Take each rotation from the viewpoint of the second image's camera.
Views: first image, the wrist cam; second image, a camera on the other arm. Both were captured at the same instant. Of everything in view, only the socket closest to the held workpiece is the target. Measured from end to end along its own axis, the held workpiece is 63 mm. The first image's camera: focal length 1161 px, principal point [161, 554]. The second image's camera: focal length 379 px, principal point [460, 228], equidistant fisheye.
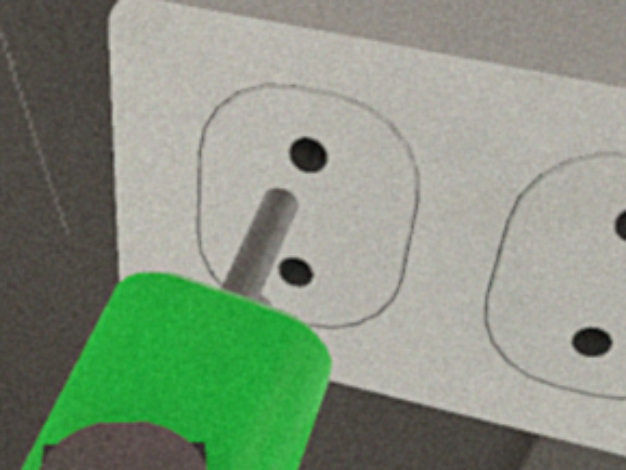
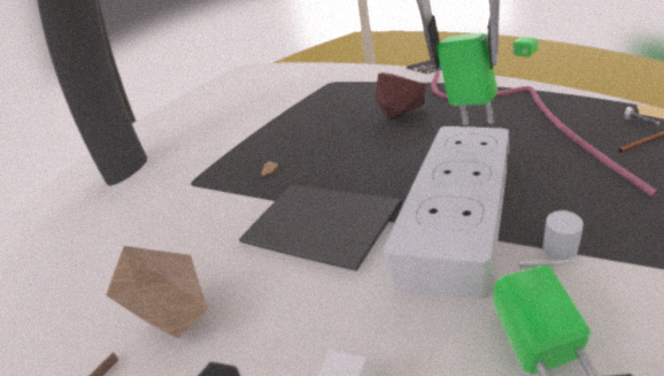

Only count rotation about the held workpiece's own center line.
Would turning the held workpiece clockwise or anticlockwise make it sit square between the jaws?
Anticlockwise

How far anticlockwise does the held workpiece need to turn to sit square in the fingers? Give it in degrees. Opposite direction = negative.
8
